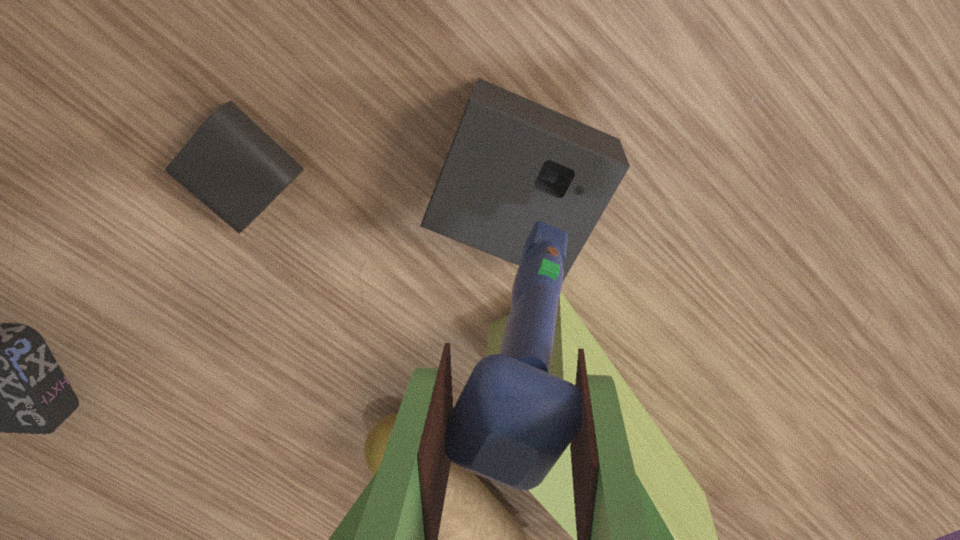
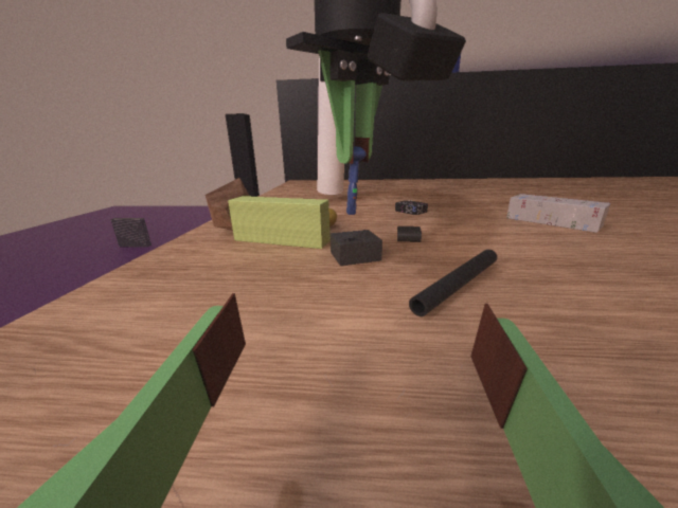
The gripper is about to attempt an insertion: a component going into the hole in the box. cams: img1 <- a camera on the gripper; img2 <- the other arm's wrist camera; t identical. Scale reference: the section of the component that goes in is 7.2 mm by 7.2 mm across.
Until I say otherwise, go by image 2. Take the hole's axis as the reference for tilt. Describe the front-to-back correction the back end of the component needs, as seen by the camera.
Leaning toward the camera
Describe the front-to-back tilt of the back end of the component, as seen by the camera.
Leaning away from the camera
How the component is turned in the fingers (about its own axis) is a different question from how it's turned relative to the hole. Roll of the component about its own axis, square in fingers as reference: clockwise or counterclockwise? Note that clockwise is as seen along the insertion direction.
clockwise
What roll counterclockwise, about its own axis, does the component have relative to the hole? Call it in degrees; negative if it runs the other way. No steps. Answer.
1
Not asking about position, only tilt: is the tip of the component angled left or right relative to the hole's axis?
left
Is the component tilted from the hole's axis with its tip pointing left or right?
left
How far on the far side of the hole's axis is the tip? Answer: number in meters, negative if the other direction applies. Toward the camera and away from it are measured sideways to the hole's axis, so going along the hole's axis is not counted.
0.004
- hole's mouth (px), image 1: [554, 179]
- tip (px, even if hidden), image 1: [546, 237]
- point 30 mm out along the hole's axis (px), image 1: [556, 238]
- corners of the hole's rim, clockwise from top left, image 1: [546, 158], [577, 171], [562, 199], [531, 187]
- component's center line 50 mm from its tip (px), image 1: [512, 415]
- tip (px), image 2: [351, 214]
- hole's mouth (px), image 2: [352, 239]
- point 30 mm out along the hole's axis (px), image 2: [352, 207]
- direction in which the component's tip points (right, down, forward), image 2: [-0.05, 0.95, 0.31]
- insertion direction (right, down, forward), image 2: [0.02, 0.93, 0.36]
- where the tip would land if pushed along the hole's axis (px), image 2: [351, 238]
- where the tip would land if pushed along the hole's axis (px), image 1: [546, 193]
